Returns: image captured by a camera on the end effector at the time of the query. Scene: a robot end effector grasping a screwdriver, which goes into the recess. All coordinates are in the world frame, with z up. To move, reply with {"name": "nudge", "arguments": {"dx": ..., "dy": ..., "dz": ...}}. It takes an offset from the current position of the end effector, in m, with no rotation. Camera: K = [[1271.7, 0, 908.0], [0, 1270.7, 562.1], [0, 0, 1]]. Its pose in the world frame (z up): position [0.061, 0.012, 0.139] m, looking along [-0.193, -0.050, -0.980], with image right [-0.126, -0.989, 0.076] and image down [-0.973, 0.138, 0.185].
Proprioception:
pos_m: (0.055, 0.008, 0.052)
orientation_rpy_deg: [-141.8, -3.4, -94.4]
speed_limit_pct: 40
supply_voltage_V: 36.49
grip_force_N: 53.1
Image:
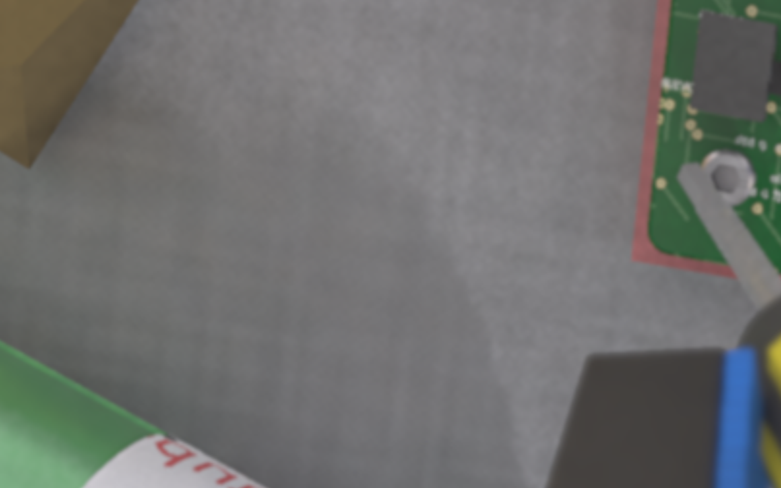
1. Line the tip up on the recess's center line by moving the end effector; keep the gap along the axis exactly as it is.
{"name": "nudge", "arguments": {"dx": -0.001, "dy": -0.003, "dz": 0.000}}
